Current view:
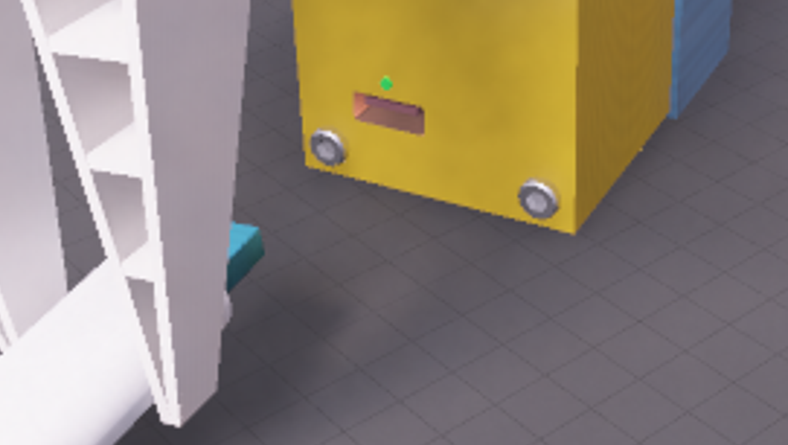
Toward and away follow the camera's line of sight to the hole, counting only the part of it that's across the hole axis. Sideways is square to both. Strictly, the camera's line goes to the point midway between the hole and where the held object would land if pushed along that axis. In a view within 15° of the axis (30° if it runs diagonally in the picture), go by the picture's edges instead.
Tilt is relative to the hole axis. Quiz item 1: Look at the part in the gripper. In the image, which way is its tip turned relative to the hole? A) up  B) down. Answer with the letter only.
A
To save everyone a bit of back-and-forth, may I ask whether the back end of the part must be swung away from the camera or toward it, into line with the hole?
Toward
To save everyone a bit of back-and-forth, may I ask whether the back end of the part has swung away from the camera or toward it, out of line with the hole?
Away
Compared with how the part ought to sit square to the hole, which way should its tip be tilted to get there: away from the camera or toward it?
Away from the camera
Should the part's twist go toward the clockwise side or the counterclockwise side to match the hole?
clockwise
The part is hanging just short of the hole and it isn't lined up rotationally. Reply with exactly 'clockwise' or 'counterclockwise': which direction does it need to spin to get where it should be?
clockwise
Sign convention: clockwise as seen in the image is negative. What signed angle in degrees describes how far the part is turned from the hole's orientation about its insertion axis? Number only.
5.3
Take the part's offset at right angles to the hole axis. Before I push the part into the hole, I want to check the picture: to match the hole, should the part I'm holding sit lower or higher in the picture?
lower
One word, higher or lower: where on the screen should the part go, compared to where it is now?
lower
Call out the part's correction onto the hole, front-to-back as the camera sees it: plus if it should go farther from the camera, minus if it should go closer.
+3.6 mm
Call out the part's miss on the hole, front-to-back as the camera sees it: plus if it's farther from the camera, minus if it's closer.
-3.6 mm
